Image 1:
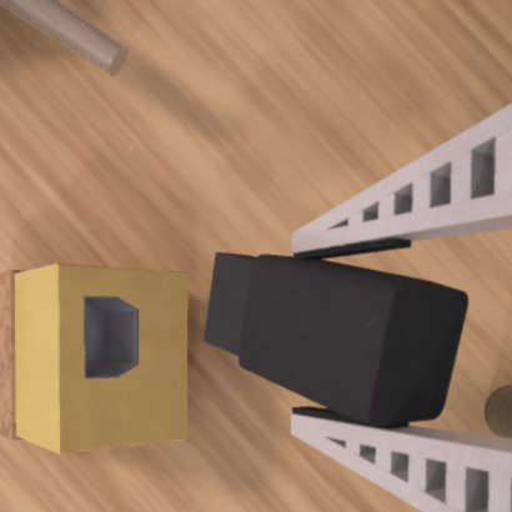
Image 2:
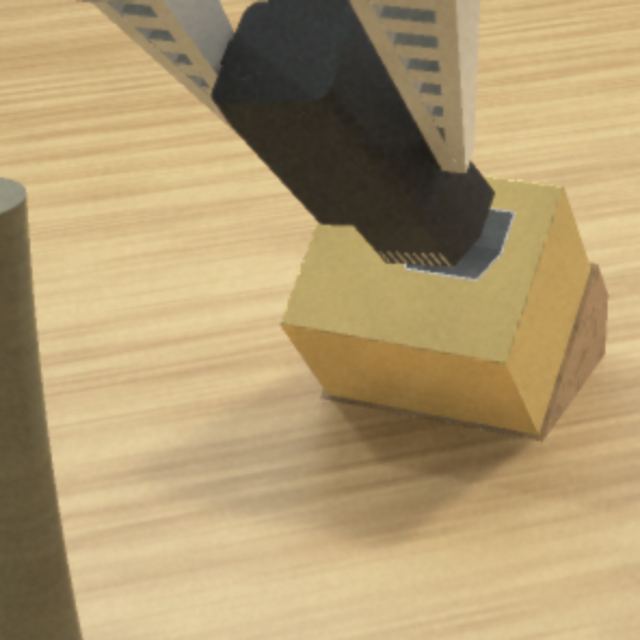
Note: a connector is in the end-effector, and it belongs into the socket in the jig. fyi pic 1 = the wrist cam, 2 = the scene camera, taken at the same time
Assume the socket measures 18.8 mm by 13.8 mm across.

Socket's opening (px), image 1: [111, 337]
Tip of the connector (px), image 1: [235, 298]
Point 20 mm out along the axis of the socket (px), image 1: [154, 337]
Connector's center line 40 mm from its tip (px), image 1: [382, 345]
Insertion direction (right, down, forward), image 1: [-0.55, -0.03, 0.83]
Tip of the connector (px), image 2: [433, 229]
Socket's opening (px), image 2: [452, 239]
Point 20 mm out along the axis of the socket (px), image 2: [425, 180]
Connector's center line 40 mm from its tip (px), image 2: [310, 80]
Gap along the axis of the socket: 30.2 mm
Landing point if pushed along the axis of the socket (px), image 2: [474, 315]
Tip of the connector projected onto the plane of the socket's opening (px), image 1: [161, 303]
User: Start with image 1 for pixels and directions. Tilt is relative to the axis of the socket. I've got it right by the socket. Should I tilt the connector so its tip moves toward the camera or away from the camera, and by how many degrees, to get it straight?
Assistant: Tip toward the camera, 2°
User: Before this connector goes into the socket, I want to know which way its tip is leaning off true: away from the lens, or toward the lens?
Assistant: Away from the lens
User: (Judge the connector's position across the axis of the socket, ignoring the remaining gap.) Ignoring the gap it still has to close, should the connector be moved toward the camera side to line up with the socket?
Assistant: Yes
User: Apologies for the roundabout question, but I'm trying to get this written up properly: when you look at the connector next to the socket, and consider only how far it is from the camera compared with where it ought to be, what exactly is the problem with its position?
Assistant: It's too far from the camera
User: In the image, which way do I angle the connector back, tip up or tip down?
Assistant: Tip down
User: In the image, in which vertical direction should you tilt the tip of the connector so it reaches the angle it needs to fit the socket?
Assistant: Down
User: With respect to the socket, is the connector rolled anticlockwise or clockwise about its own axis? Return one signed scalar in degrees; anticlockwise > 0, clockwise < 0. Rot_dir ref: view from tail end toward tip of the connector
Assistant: 0
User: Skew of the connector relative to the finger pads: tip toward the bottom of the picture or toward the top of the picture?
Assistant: Up
